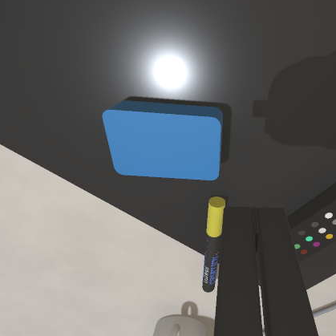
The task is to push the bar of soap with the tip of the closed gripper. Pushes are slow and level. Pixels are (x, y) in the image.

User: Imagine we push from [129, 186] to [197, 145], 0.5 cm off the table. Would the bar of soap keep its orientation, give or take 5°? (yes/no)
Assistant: no

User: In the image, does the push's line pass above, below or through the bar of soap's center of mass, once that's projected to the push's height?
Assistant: Below it

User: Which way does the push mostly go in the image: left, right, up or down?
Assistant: right
